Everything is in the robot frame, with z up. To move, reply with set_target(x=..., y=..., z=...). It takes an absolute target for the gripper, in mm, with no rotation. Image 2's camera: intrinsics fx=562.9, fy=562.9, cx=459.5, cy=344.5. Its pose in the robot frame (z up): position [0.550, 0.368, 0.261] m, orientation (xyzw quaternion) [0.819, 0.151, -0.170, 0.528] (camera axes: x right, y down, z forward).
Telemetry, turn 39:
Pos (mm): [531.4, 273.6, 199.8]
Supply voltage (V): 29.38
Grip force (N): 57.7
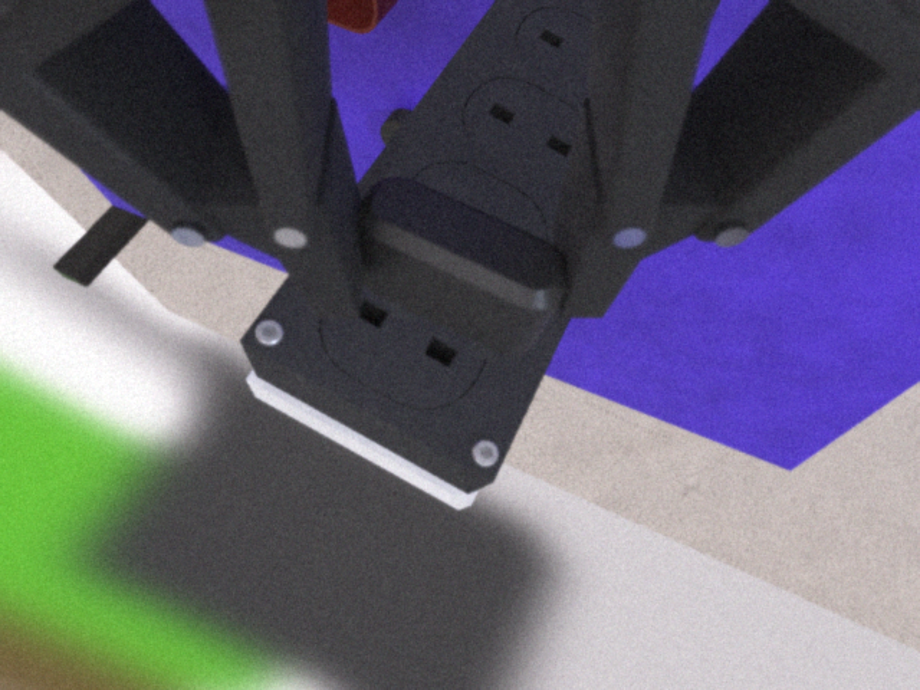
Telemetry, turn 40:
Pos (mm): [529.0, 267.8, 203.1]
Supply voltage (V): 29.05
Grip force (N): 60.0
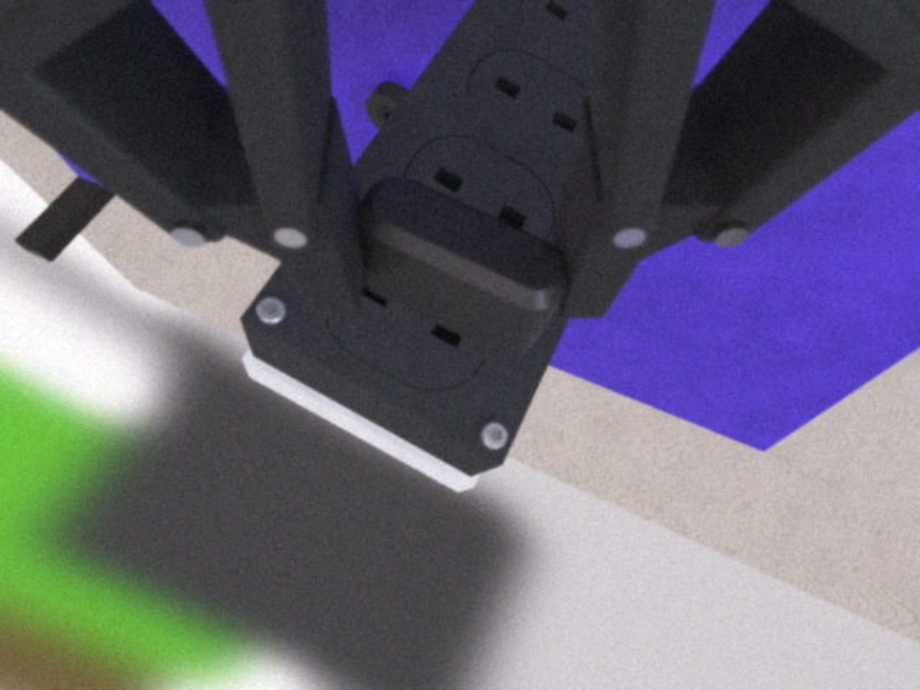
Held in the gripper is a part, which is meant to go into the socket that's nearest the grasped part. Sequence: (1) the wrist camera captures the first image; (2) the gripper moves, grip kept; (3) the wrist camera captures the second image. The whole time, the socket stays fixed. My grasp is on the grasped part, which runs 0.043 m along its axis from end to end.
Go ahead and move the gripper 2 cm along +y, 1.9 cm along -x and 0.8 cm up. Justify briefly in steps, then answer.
Now at [529.0, 267.8, 203.1]
Move by [-19.0, 20.0, 8.0]
x: 529.0 - 19.0 = 510.0
y: 267.8 + 20.0 = 287.8
z: 203.1 + 8.0 = 211.1
Final answer: set_target(x=510.0, y=287.8, z=211.1)
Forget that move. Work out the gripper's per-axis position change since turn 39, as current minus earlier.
[-2.4, -5.8, 3.3]
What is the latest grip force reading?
60.0 N
